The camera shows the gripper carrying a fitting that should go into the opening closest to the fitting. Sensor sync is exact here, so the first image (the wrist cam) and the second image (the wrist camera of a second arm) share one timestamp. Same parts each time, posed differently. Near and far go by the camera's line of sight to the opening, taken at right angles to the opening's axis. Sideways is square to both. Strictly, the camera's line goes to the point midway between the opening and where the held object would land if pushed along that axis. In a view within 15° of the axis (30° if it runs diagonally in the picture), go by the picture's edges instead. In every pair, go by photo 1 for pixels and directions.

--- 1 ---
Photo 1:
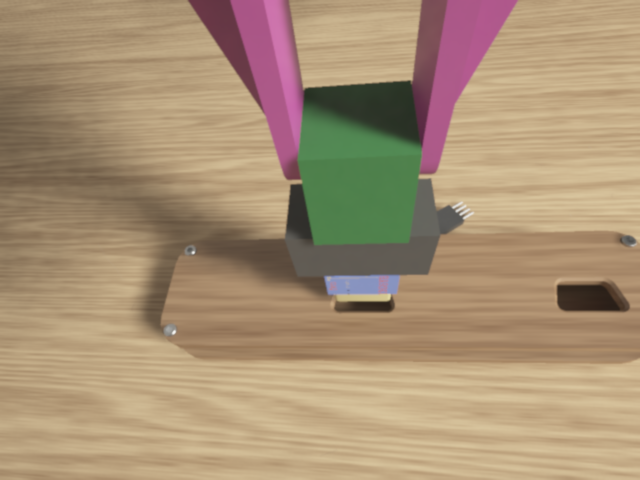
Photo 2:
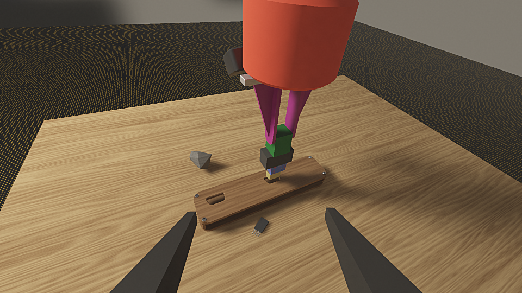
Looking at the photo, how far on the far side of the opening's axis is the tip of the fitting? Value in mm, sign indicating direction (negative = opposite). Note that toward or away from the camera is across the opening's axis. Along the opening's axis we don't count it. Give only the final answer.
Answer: 0.0
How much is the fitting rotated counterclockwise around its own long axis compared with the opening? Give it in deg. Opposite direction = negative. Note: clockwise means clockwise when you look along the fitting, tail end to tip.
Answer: 0
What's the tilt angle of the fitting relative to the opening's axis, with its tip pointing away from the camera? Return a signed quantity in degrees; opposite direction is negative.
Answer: 0
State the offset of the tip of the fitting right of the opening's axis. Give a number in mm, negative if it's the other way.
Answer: 0.0
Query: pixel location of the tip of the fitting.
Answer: [362, 290]

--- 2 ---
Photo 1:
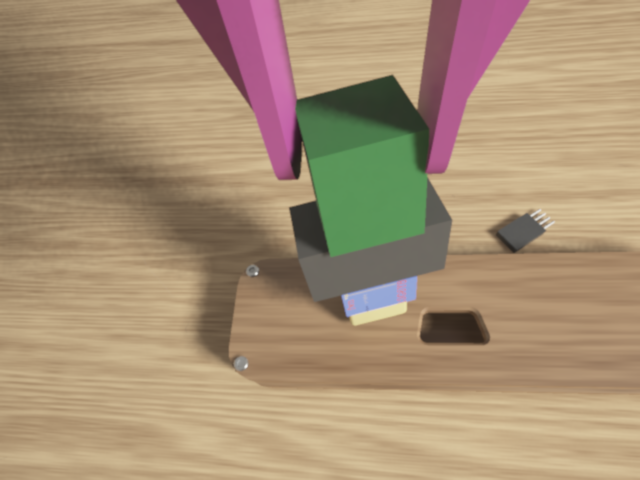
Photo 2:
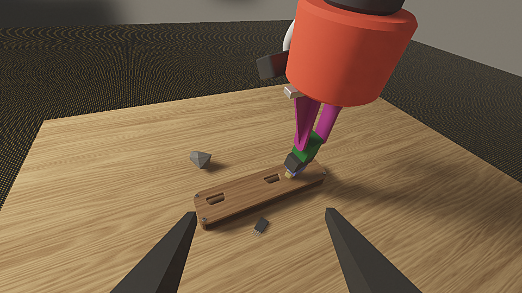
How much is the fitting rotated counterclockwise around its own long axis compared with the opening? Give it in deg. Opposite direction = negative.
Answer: 14
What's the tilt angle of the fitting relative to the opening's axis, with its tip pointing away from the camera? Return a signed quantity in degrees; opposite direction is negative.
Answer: -8
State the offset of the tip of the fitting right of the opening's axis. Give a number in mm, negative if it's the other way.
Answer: -25.9
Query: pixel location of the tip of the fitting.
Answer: [375, 308]

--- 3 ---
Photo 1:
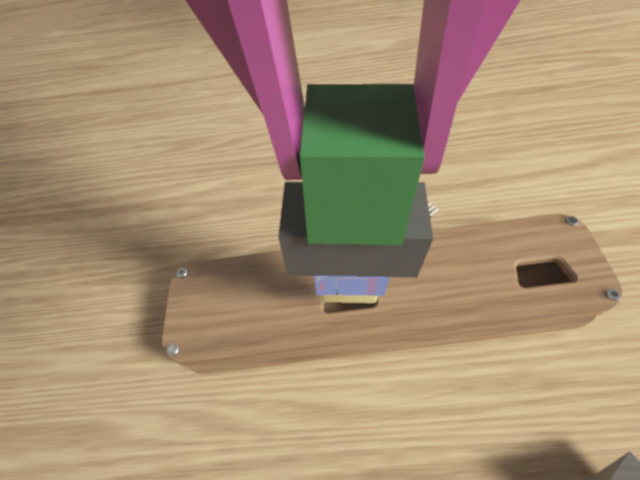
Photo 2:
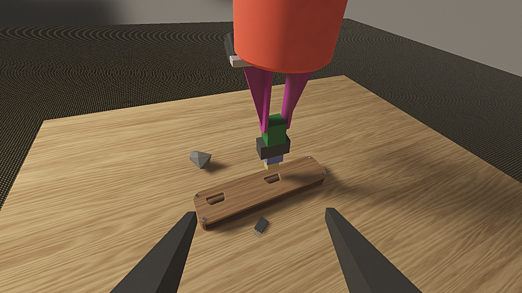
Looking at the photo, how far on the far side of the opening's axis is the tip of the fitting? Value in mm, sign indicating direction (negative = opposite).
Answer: -5.8
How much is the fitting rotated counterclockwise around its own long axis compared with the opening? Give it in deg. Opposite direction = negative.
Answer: -7
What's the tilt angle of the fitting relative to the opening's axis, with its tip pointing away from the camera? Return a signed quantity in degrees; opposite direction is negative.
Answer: 0
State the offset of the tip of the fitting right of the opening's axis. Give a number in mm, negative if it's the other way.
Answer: 0.5
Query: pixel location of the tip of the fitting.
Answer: [348, 291]

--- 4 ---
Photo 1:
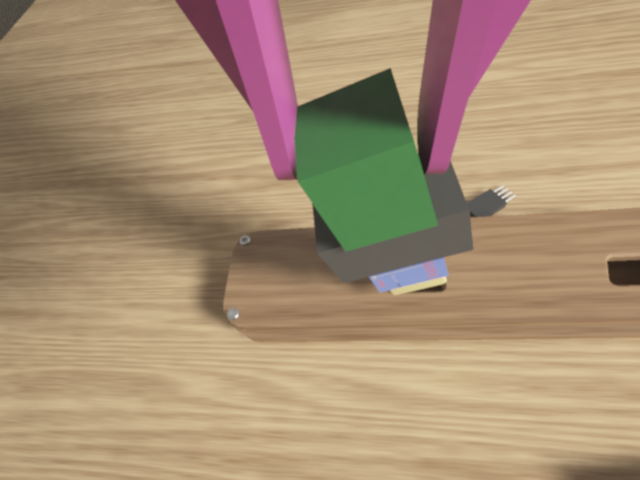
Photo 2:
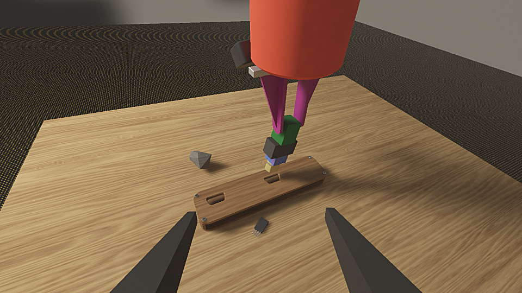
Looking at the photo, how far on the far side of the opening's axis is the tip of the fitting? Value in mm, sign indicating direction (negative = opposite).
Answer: -6.2
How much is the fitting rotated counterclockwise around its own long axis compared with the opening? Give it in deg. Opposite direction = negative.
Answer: 7
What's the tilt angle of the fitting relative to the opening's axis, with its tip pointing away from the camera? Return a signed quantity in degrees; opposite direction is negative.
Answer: 5
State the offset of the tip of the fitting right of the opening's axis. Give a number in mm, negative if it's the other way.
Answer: 0.9
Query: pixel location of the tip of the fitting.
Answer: [416, 278]
